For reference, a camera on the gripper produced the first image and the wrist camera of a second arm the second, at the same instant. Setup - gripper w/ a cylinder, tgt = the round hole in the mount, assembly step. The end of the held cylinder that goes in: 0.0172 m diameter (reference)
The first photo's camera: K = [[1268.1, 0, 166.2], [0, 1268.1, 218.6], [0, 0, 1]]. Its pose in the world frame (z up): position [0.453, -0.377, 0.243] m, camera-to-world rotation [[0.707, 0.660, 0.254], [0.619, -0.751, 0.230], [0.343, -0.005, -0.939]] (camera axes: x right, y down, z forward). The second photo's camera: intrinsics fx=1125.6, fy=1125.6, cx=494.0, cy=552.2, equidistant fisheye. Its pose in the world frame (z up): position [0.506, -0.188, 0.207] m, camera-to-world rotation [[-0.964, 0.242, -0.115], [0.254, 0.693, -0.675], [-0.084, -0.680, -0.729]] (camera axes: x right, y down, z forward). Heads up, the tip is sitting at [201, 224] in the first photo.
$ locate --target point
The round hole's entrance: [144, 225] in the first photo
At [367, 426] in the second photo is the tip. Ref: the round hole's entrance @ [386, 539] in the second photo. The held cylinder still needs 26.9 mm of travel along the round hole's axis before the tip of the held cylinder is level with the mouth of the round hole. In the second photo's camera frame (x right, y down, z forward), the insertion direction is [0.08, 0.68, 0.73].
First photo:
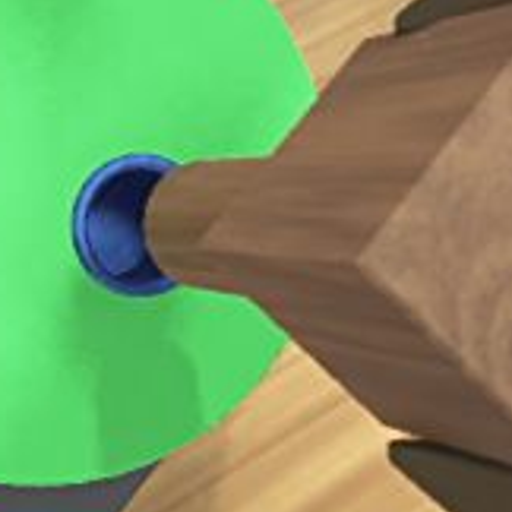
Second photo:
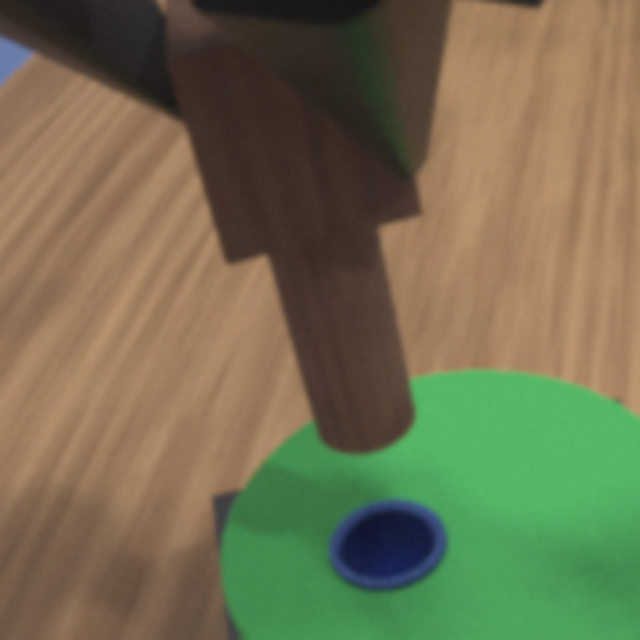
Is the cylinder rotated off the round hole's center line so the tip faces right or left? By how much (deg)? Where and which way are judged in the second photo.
Right, 2°
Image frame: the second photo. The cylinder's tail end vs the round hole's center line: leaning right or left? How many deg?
Left, 2°
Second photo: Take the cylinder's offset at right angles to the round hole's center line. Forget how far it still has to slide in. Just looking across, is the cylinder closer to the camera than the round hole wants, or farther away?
farther away
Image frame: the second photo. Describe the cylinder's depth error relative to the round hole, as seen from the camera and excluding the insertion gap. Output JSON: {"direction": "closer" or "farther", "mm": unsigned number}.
{"direction": "farther", "mm": 0.8}
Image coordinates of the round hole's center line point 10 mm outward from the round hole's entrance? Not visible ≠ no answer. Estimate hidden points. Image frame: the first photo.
[166, 225]
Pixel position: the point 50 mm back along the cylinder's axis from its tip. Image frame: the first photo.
[399, 234]
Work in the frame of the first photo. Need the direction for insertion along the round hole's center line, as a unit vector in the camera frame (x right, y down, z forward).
[-0.34, 0.00, 0.94]
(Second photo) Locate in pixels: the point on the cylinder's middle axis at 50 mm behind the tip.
[304, 166]
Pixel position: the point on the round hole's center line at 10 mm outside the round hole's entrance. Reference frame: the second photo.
[378, 501]
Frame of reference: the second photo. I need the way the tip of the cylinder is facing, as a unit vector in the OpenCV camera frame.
[0.11, 0.68, 0.73]
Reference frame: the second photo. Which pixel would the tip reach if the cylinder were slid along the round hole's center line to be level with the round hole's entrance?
[391, 535]
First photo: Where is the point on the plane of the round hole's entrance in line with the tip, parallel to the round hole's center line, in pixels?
[136, 224]
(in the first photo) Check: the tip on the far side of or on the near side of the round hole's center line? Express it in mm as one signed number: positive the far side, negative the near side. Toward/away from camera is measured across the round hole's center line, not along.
-1.2
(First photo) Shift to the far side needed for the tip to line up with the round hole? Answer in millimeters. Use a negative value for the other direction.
1.2
